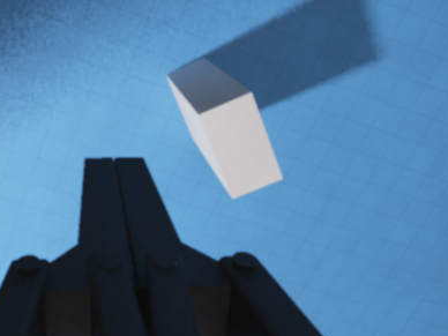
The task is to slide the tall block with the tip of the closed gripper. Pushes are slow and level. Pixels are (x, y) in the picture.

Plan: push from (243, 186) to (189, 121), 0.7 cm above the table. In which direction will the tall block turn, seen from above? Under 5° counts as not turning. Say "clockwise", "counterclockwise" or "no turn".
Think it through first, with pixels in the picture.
In the picture, it goes mostly up.
The center of mass is at (216, 119). Projected to the push's height, it's at (200, 102).
The push's line passes left of the center of mass.
Pushing up, left of the center of mass, turns it clockwise.
Answer: clockwise
